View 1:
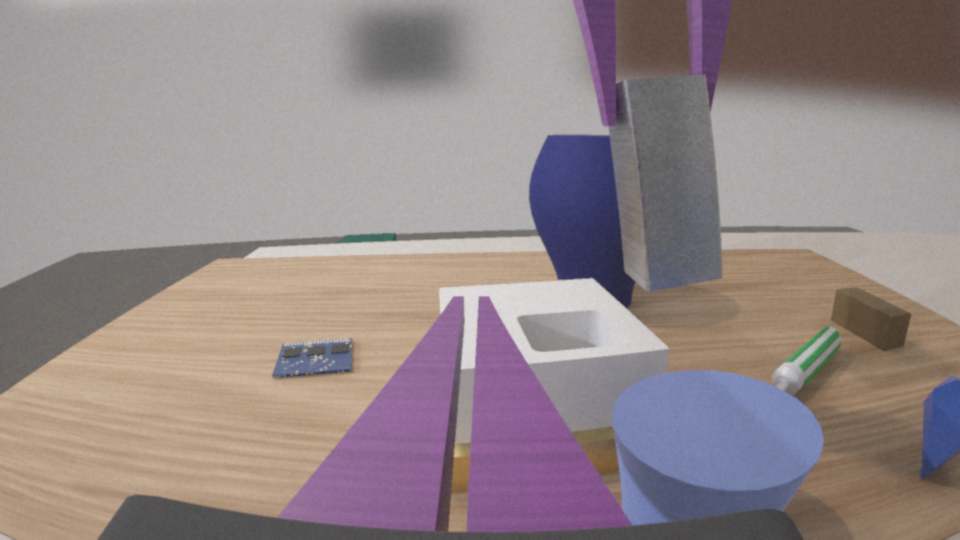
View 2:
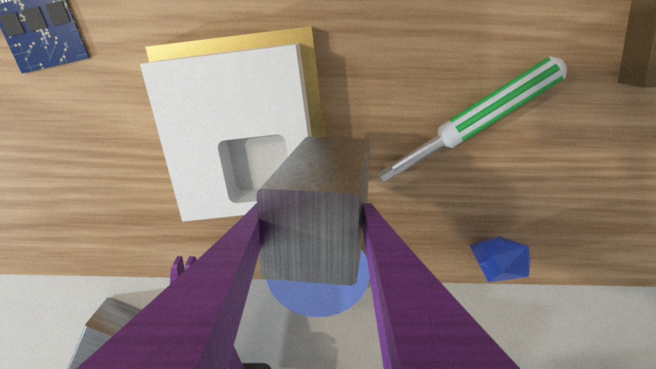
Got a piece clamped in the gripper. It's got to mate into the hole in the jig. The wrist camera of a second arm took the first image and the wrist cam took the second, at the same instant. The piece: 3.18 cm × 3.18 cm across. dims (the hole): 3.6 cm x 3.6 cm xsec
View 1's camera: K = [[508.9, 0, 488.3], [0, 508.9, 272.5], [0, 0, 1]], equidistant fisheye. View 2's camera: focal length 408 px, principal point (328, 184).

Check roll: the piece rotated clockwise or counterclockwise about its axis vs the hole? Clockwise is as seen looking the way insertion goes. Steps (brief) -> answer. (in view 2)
Across its tip, its midline runs from (303, 168) to (368, 171)
Matched to the hole, that would run from (304, 171) to (368, 167)
So it's rolled about 7° clockwise
Answer: Clockwise
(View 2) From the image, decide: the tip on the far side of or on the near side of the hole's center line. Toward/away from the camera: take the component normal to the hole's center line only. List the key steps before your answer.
View 2: tip at (335, 169), hole at (256, 169)
View 1: tip at (671, 274), hole at (569, 329)
Let g be the gap along the axis, d the offset away from view 2's camera, and s the offset to the right in view 2
s ≈ 39.4 mm
In view 2 it looks -17.4 mm out along the axis: 0.36 g + 0.9 d - 0.23 s = -17.4
In view 1 it looks 22.8 mm out along the axis: 0.92 g - 0.39 d - 0.03 s = 22.8
Solving: g = 18.9 mm, d = -16.8 mm
Answer: Near side
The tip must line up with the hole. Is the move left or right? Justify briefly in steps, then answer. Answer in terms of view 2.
Tip at (335, 169), hole at (256, 169)
Gap along the axis ≈ 18.8 mm
Pushed straight in, it lands at (335, 158)
Its miss has a component of 74.2 px right
Scale that way ≈ 1.88 px/mm
Offset = 74.2 / 1.88 = 39.5 mm
Answer: Left
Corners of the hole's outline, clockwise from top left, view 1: (514, 315), (598, 309), (631, 343), (533, 353)
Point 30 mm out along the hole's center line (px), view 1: (572, 252)
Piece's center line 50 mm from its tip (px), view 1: (660, 147)
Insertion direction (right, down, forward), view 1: [0.02, 0.96, 0.28]
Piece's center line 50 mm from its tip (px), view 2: (320, 208)
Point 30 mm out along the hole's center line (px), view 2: (245, 190)
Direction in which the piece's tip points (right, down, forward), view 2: [0.14, -0.32, 0.94]
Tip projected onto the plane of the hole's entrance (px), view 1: (667, 318)
